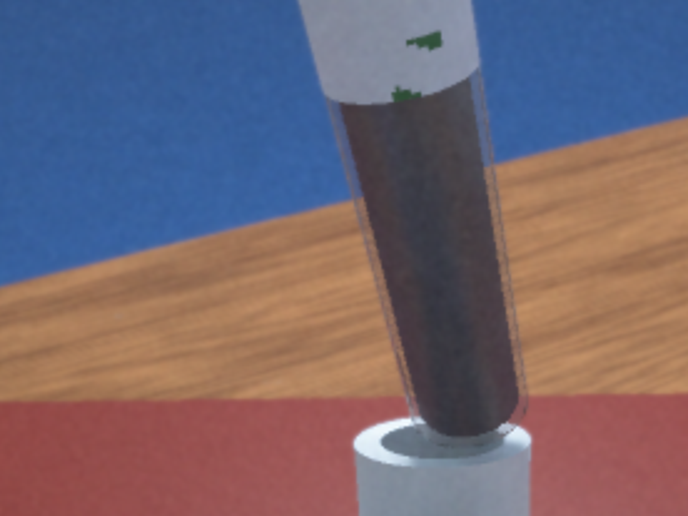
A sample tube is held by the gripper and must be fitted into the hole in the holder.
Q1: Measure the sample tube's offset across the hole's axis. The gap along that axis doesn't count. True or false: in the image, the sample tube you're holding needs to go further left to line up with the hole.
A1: True

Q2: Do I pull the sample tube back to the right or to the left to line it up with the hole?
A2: left

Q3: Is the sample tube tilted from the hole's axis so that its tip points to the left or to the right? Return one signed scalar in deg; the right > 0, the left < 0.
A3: +9.0

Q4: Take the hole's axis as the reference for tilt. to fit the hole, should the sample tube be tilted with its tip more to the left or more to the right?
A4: left

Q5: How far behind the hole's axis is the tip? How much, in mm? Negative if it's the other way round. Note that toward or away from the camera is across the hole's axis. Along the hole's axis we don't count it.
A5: -4

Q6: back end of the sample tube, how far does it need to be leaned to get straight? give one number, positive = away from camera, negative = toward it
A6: +21.6°

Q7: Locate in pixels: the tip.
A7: (471, 414)

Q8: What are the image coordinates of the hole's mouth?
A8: (442, 439)

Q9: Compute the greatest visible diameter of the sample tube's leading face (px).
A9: 106

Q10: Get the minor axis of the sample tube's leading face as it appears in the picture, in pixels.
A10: 64

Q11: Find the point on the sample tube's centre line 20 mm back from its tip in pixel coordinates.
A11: (436, 246)

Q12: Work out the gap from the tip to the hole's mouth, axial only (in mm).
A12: 4

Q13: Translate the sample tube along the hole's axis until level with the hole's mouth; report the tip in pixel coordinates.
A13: (472, 449)

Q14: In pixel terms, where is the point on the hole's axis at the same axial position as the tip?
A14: (441, 405)
